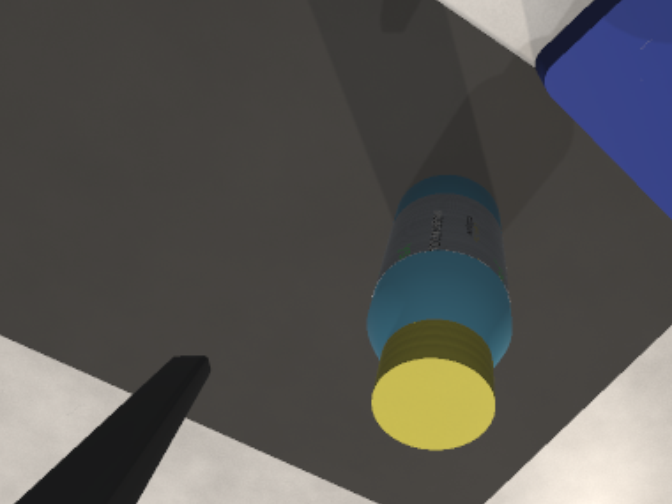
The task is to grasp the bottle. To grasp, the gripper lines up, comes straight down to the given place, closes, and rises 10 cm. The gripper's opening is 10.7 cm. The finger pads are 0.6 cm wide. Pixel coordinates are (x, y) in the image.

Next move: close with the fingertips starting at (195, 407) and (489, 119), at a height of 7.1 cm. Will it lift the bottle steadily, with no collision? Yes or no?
No
